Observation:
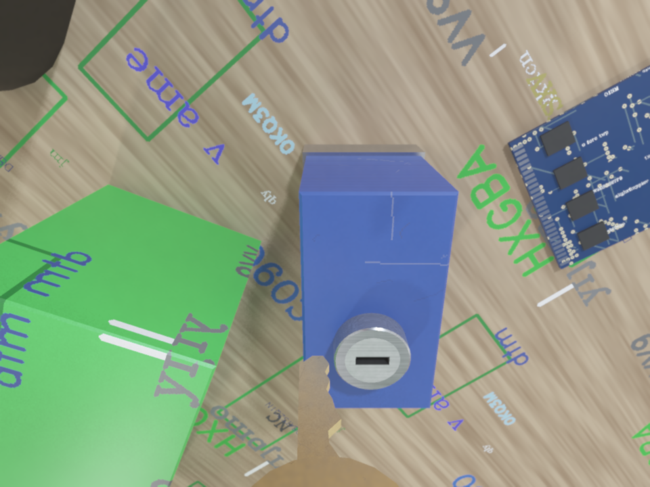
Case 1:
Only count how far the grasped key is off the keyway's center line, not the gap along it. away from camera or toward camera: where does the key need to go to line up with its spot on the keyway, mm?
away from camera, 9 mm
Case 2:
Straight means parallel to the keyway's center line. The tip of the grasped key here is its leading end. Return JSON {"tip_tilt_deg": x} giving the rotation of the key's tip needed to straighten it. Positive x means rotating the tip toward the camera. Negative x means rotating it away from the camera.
{"tip_tilt_deg": 2}
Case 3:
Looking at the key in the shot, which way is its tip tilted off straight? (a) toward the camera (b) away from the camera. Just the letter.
b
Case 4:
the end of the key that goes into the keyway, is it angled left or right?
left
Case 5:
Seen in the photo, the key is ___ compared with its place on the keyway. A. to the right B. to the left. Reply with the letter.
B
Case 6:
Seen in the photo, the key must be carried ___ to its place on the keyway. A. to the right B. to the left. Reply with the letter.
A
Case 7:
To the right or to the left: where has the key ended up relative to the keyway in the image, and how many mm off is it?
To the left, 13 mm
